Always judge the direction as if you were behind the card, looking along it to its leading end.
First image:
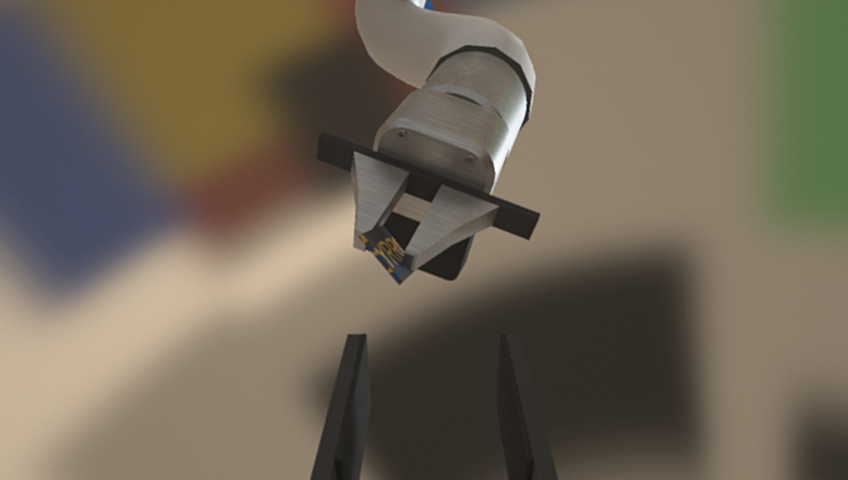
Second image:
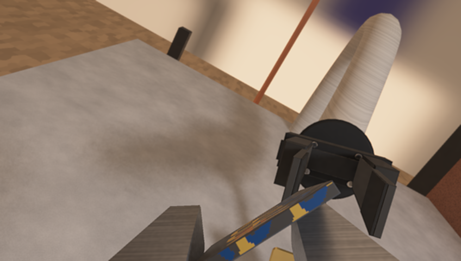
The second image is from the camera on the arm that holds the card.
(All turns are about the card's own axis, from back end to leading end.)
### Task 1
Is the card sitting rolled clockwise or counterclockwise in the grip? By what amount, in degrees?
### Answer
29° counterclockwise

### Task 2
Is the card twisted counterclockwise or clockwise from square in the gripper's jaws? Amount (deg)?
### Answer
29° counterclockwise
